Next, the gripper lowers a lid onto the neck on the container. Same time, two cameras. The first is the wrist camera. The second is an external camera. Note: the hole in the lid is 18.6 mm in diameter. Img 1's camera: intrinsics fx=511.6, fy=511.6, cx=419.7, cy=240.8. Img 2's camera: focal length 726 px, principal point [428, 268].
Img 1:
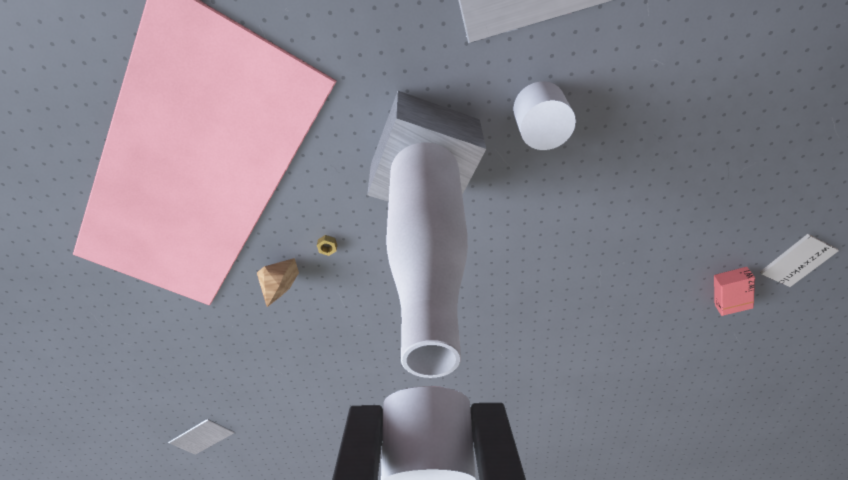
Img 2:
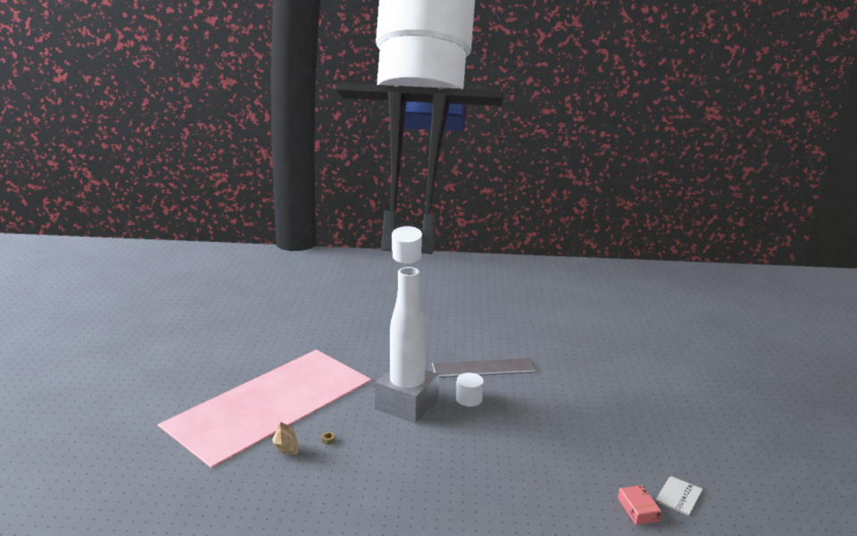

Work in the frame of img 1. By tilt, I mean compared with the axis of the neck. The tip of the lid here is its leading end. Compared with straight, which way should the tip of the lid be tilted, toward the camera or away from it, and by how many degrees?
Away from the camera, 11°
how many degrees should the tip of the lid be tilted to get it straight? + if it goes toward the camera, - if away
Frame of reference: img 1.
-11°
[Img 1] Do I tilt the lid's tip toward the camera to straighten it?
No.
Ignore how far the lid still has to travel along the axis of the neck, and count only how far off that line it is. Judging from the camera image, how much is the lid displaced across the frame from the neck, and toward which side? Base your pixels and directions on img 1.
2 mm toward the left
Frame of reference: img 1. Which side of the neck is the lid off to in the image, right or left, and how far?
Left, 2 mm
